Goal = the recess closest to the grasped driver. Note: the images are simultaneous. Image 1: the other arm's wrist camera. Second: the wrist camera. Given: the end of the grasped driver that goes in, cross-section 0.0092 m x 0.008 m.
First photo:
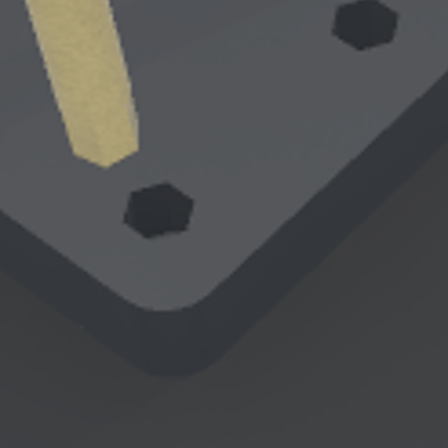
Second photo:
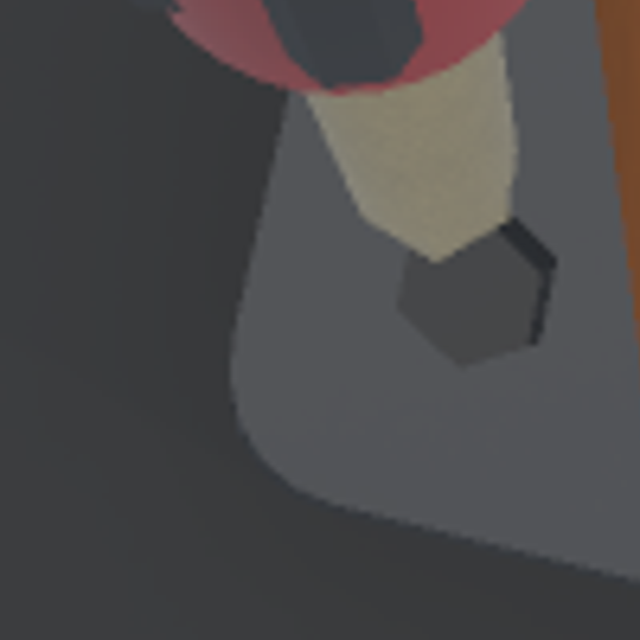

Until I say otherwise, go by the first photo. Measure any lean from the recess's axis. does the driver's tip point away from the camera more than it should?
yes
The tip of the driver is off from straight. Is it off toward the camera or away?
away
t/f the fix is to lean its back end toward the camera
false
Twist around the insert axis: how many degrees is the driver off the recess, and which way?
12°, counterclockwise
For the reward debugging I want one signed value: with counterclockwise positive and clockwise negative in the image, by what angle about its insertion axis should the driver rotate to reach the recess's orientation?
-12°
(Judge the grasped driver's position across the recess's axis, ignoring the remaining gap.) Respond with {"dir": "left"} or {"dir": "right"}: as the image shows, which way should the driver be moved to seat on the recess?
{"dir": "right"}
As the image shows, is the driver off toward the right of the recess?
No
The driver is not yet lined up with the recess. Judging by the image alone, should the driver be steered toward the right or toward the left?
Toward the right
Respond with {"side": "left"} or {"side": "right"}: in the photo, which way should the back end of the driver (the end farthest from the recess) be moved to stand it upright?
{"side": "right"}
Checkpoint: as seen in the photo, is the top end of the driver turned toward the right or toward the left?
left
